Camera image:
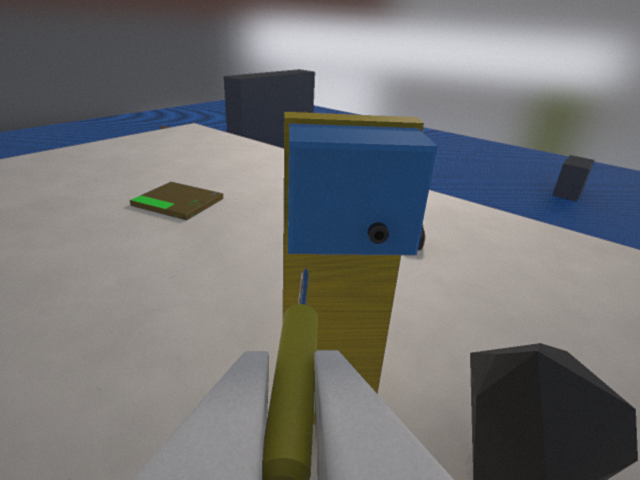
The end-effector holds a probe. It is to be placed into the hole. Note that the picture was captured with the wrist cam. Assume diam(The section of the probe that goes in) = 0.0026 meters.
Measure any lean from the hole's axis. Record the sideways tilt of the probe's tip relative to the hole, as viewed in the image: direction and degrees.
Right, 5°
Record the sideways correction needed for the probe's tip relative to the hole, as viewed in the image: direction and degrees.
Left, 5°
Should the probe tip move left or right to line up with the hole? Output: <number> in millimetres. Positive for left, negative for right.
-26.9
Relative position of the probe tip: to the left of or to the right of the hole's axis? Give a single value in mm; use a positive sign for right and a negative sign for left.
-26.9
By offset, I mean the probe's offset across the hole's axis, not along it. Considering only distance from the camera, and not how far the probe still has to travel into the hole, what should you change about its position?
Move it closer to the camera
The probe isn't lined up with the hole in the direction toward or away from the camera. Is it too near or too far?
Too far
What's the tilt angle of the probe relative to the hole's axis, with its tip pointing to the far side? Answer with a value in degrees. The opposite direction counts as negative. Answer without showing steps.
1
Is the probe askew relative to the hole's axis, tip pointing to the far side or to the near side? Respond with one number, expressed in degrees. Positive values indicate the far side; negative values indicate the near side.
1
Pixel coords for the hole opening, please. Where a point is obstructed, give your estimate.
[379, 235]
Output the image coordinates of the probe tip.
[306, 268]
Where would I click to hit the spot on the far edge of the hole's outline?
[380, 240]
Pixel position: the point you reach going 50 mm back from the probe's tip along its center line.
[293, 385]
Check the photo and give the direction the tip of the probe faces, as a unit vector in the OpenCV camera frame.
[0.03, -0.48, 0.88]
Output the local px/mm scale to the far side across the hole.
2.5
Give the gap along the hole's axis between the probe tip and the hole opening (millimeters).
8.7 mm
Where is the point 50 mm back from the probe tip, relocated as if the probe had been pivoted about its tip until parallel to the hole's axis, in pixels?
[313, 386]
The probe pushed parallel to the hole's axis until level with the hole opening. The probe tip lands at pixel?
[305, 255]
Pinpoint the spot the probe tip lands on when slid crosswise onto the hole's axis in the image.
[384, 248]
